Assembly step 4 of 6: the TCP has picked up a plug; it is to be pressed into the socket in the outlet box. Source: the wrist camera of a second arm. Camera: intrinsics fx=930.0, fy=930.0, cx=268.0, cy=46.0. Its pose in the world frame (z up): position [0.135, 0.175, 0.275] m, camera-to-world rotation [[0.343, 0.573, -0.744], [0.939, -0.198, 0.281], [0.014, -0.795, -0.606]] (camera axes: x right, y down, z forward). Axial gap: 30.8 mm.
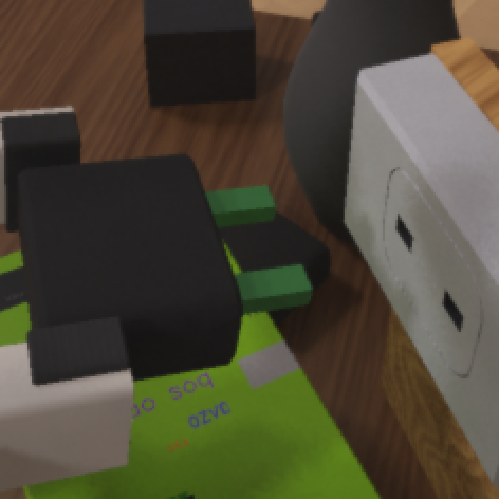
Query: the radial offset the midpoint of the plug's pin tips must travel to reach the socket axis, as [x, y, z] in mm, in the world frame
[4.1, 0.0, -16.6]
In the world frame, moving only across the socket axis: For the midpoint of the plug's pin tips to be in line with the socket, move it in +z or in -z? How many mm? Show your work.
Move down in the image ≈ 13.2 mm, along [0.80, 0.00, -0.59]
Move away from the camera ≈ 10.9 mm, along [-0.59, 0.00, -0.80]
z: 13.2 × -0.59 + 10.9 × -0.8 = -16.5 mm
Final answer: -z, 16.5 mm
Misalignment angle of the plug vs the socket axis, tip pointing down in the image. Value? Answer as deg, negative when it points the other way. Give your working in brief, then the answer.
Tip at (288, 241)
30 mm back along its center line: (138, 261)
If it were straight, that would be at (139, 282)
The difference has a component of 19.8 px up in the image
At about 5.43 px/mm, that's 19.8 / 5.43 = 3.6 mm
Its tail end leans asin(3.6 / 30) = 7° that way, so its tip points down in the image
Final answer: +7
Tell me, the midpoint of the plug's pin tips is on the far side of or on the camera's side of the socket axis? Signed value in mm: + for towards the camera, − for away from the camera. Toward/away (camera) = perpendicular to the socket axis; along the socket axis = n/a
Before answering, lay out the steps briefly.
Tip at (288, 241), socket at (427, 270)
Gap along the axis ≈ 30.8 mm
Pushed straight in, it lands at (427, 203)
Its miss has a component of 20.3 px towards the camera
Scale that way ≈ 1.85 px/mm
Offset = 20.3 / 1.85 = 11.0 mm
Final answer: +11.0
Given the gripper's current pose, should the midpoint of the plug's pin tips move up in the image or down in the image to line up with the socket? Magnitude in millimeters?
Down, 13.2 mm
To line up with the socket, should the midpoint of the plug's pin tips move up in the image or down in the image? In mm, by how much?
Down, 13.2 mm
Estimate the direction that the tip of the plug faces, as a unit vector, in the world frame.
[0.05, 0.99, -0.14]
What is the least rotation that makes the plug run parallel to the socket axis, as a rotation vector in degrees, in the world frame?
[8, 0, 3]
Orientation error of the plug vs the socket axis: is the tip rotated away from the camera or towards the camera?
Away
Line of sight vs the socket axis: 68°
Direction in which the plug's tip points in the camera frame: [0.94, -0.06, 0.32]
